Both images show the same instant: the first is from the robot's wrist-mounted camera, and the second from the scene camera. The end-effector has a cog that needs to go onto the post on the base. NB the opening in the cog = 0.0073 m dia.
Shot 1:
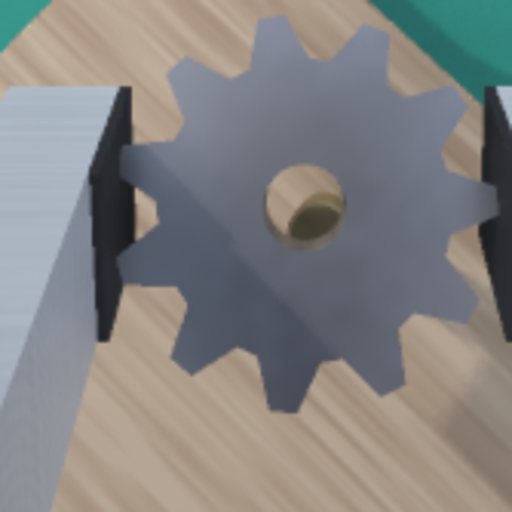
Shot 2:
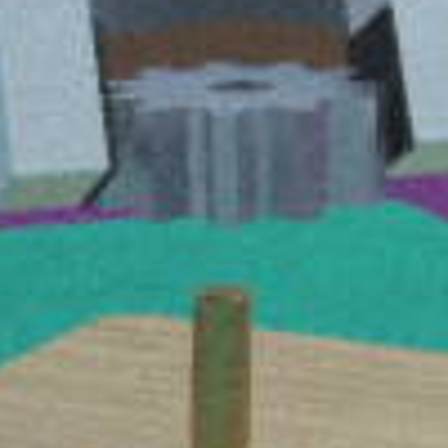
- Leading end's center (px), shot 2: (242, 193)
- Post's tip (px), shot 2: (222, 290)
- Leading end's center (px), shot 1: (304, 200)
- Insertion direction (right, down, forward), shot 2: [-0.04, 0.99, 0.16]
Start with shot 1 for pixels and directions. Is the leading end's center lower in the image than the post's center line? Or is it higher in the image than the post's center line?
Higher
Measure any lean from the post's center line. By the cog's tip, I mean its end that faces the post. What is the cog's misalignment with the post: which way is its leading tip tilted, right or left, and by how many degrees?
Left, 1.7 degrees
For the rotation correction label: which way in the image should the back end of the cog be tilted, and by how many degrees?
Left, 1.7°
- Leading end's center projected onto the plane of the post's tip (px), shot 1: (308, 196)
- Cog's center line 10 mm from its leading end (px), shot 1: (304, 206)
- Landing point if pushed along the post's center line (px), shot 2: (241, 297)
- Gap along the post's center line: 12 mm
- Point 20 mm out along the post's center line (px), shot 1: (315, 248)
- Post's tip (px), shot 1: (319, 234)
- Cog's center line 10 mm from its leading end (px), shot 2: (241, 108)
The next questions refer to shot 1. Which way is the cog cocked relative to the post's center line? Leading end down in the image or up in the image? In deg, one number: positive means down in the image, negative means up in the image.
-0.6
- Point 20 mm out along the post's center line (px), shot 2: (224, 123)
